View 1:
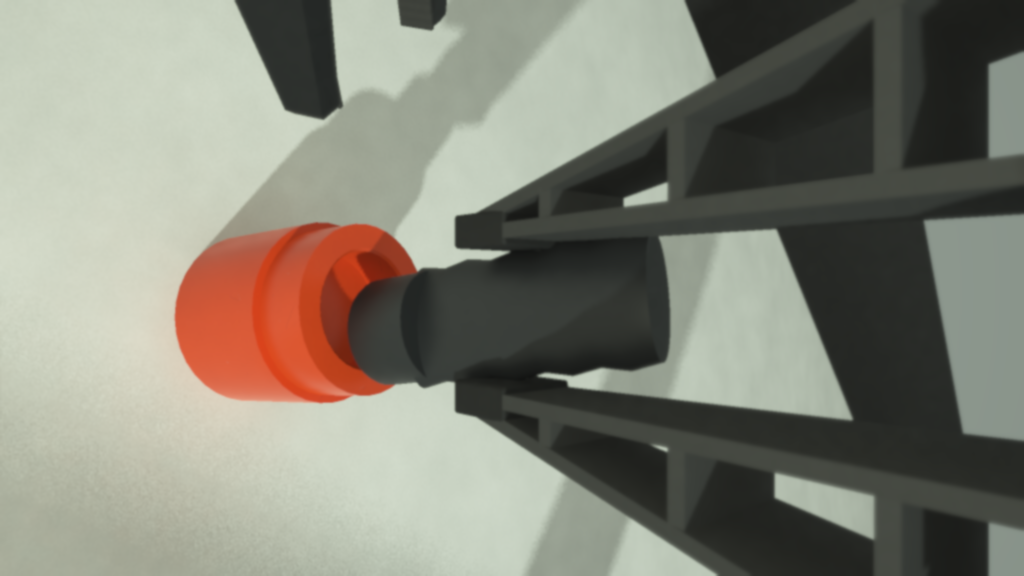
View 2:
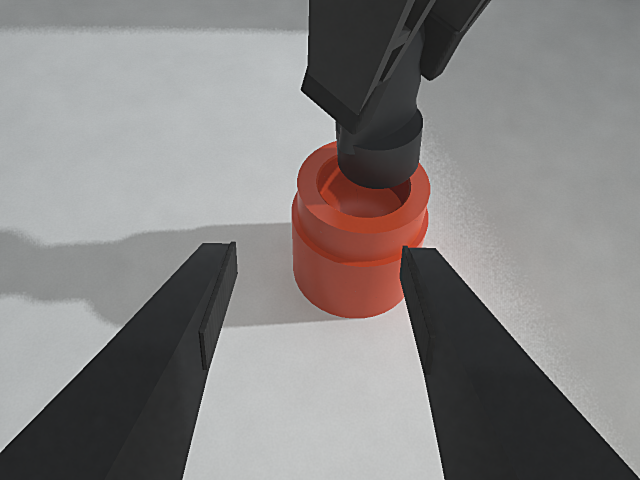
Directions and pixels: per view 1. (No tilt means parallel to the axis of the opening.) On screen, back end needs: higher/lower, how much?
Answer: Lower, 4°
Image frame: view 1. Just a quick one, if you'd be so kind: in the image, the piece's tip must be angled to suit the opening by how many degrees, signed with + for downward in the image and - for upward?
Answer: -4°
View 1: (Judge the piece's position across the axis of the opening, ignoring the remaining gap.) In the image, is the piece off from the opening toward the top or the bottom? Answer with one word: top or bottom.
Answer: bottom
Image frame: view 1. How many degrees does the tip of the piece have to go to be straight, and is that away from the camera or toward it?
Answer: 4°, away from the camera
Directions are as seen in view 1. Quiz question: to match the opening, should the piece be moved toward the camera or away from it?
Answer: Away from it
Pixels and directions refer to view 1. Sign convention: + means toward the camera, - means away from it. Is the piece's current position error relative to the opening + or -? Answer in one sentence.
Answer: The error is +.
